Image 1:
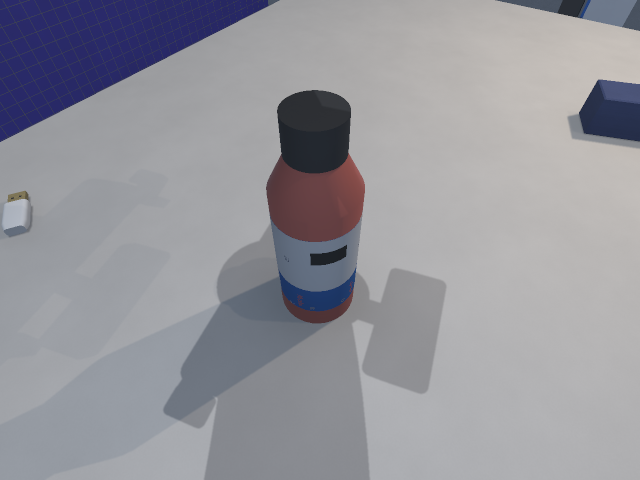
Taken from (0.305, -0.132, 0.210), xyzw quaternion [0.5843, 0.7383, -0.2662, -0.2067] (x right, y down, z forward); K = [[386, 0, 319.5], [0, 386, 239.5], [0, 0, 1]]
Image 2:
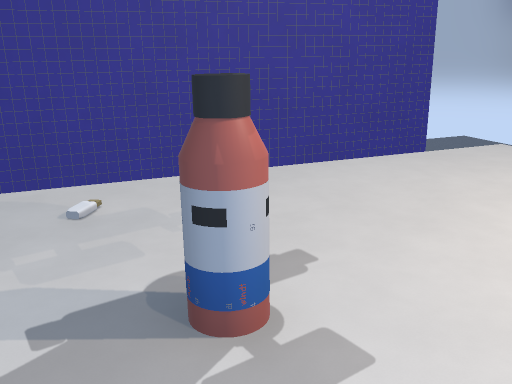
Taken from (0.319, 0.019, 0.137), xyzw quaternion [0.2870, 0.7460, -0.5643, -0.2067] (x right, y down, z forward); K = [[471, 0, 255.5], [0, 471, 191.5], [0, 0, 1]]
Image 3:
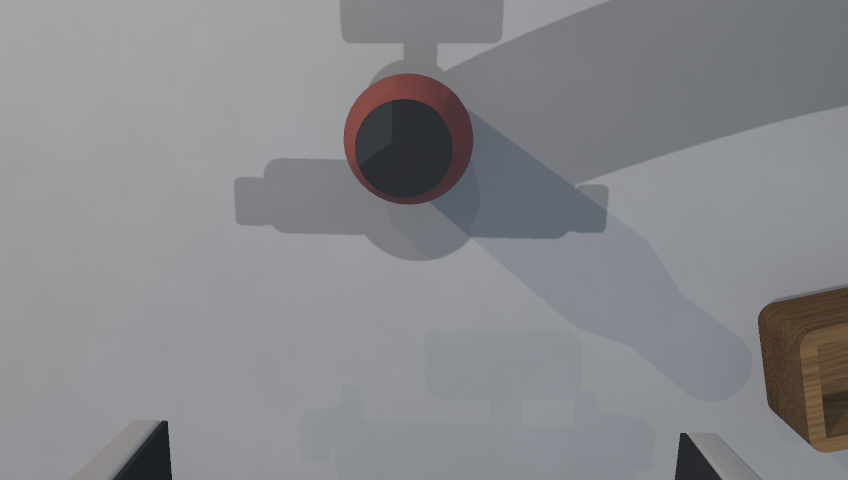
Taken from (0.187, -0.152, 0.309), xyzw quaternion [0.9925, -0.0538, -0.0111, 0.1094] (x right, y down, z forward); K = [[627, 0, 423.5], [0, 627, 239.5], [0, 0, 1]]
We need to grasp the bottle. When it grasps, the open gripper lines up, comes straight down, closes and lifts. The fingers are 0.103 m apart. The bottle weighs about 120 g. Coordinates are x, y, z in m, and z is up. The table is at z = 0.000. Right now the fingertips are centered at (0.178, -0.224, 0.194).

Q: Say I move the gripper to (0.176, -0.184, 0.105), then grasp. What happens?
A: It slips out as the fingers close.

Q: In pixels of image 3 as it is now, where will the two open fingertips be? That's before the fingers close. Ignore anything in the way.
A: (249, 198) and (563, 205)

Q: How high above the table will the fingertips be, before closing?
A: 0.105 m

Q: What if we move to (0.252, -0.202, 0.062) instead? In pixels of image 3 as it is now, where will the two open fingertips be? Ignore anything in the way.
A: (476, 204) and (735, 209)

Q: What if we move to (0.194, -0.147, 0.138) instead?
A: (259, 71) and (650, 79)
